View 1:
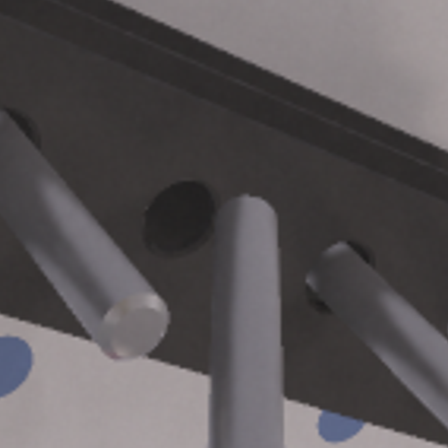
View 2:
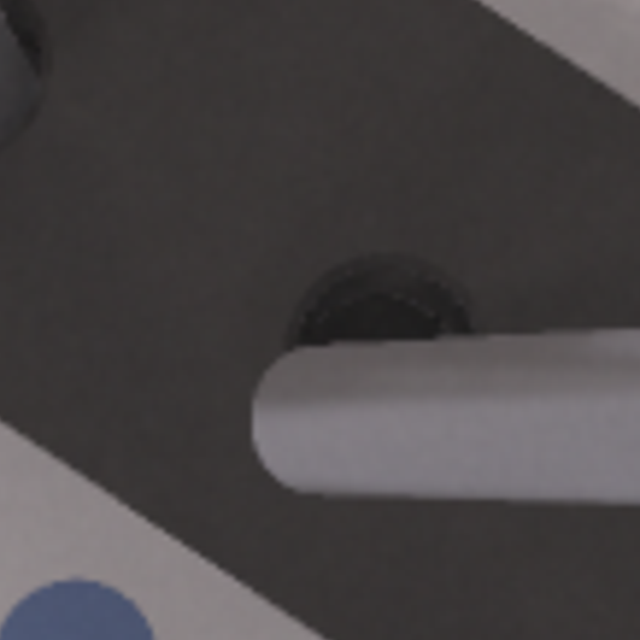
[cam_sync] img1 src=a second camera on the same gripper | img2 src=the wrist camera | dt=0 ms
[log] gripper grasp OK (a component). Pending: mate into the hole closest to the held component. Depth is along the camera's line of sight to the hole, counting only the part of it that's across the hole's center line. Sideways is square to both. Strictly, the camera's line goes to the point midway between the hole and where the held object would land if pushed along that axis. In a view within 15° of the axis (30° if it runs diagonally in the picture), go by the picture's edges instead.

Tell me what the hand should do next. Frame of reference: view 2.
Tilt the component's tail end 28.2 deg left, pivoting on its tip. Move the component 4.4 mm right and 4.0 mm up in the image. Then push it straight in.
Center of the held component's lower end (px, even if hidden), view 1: (246, 219)
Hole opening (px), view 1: (181, 219)
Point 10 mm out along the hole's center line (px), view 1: (216, 258)
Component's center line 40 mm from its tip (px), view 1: (246, 418)
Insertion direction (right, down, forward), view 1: [-0.47, -0.37, 0.80]
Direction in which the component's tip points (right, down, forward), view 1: [0.00, -0.39, 0.92]
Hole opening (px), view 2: (386, 355)
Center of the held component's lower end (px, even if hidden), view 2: (308, 420)
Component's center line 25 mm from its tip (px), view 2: (562, 417)
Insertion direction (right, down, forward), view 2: [0.03, 0.01, 1.00]
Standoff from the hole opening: 9.4 mm
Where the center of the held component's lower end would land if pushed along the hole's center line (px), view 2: (308, 427)
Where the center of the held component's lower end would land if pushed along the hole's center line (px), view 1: (211, 184)
